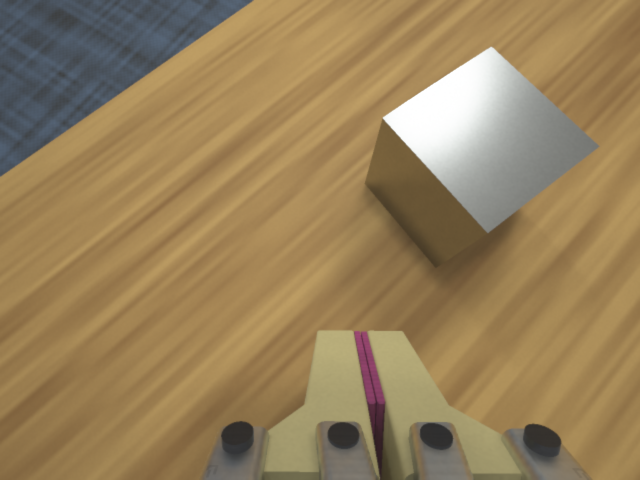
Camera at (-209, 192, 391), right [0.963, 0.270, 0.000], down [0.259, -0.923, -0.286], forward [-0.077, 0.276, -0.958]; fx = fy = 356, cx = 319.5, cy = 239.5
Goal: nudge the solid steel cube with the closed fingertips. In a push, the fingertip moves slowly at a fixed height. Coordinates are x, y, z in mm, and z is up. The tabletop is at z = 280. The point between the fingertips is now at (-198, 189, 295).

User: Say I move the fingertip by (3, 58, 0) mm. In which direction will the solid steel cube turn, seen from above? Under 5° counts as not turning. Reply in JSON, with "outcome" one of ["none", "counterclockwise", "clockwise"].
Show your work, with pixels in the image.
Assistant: The push goes from (358, 370) to (415, 175).
In the image, it goes mostly up.
The center of mass is at (460, 168). Projected to the push's height, it's at (456, 174).
The push's line passes left of the center of mass.
Pushing up, left of the center of mass, turns it clockwise.
Answer: {"outcome": "clockwise"}
